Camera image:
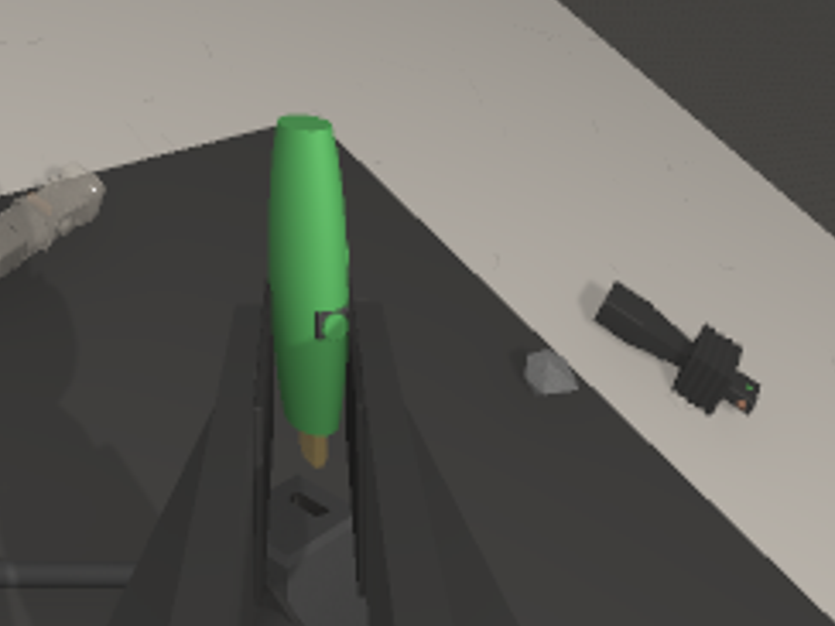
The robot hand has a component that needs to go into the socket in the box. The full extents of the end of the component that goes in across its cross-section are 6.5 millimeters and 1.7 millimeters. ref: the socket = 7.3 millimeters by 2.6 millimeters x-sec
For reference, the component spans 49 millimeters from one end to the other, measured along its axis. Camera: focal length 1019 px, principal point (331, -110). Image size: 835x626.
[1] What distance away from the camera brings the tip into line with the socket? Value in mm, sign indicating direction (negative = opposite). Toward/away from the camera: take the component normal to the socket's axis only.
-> 1.0
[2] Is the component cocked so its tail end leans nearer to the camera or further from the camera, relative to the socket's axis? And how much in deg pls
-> 0°
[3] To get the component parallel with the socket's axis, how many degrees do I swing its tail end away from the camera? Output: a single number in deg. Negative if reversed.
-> 0
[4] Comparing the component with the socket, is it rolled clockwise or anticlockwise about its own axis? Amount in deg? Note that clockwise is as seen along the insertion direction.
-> Unclear from this view: somewhere between 42° clockwise and 12° clockwise. I'd look again from closer, or from another side.
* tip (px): (312, 460)
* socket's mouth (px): (307, 504)
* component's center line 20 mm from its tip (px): (308, 323)
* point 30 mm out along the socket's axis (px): (302, 300)
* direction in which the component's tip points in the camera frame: [0.02, 1.00, 0.00]
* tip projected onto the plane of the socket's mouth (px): (313, 508)
